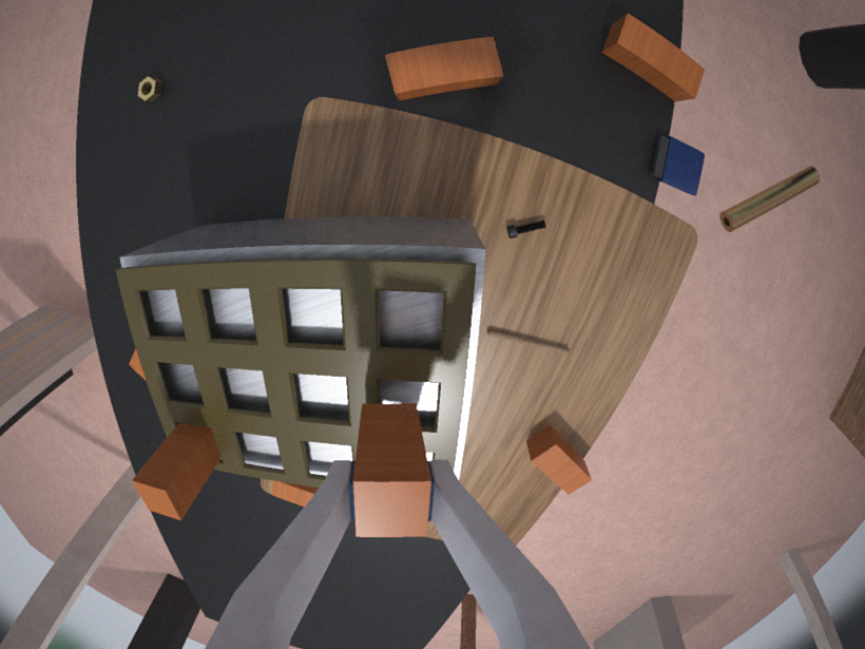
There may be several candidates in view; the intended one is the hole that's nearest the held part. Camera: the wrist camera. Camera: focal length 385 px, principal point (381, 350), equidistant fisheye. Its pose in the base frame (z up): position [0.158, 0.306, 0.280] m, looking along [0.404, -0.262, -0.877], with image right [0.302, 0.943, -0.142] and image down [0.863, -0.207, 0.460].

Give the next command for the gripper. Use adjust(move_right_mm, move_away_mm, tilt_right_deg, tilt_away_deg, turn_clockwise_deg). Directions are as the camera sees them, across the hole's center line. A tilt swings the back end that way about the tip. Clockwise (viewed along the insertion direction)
adjust(8.2, -8.4, -7, 12, 0)
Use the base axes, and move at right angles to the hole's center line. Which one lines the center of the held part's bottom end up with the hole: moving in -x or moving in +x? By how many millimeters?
4.3 mm -x
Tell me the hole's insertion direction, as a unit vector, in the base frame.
[0.00, 0.00, -1.00]
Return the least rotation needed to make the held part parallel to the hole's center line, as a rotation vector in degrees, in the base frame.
[11, 8, 0]
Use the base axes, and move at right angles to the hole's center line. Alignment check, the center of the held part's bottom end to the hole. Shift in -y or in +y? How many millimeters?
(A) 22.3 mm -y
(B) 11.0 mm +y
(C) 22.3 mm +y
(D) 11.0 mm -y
B
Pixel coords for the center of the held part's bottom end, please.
(388, 427)
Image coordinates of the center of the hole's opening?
(408, 406)
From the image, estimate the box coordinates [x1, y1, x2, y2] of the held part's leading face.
[362, 403, 416, 449]
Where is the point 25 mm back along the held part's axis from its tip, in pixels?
(389, 451)
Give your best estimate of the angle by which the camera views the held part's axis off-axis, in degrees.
28
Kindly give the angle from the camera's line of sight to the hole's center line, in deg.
36
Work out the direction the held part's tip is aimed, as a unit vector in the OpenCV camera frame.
[0.00, -0.28, 0.96]
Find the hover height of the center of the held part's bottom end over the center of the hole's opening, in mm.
9.6
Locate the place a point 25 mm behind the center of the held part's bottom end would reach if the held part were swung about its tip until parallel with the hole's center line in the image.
(382, 459)
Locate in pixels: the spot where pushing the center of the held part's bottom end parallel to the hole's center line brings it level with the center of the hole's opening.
(391, 416)
